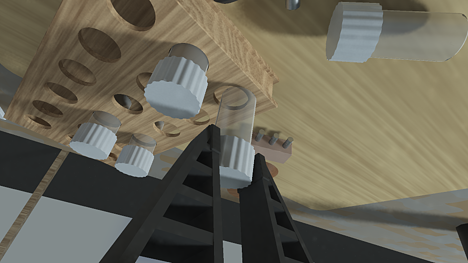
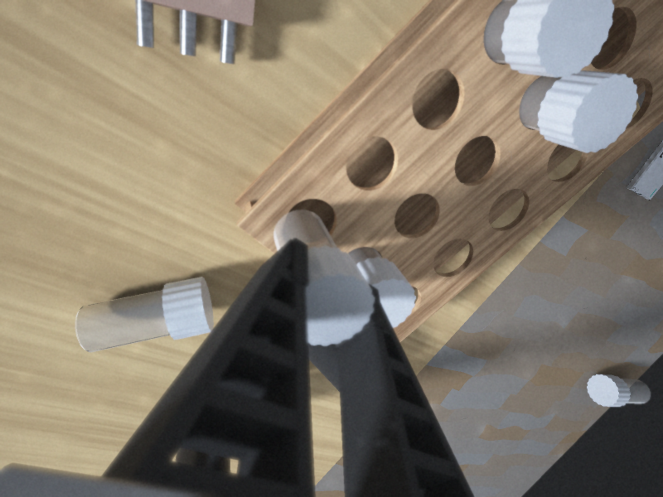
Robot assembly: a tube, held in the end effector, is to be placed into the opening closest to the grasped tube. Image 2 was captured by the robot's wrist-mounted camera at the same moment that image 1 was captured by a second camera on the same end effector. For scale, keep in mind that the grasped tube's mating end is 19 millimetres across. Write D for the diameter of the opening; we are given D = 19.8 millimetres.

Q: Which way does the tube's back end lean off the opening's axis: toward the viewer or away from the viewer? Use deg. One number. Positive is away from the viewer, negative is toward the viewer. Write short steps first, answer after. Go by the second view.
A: Tip at [299, 232]
30 mm back along its center line: [317, 276]
If it were straight, that would be at [317, 276]
The difference has a component of 0.0 px away from the viewer
At about 2.68 px/mm, that's 0.0 / 2.68 = 0.0 mm
Its back end leans asin(0.0 / 30) = 0° that way
Answer: 0
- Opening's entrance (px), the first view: [230, 98]
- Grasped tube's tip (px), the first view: [239, 98]
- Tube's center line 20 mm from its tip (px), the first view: [233, 127]
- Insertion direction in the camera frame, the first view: [0.15, -0.81, 0.56]
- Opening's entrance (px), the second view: [311, 223]
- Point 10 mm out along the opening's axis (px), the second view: [317, 235]
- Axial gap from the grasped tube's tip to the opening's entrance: 1.0 mm
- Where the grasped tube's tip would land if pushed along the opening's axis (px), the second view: [298, 231]
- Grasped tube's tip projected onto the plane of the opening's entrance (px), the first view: [239, 96]
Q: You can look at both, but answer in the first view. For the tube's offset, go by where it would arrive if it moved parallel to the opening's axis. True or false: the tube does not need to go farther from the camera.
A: False
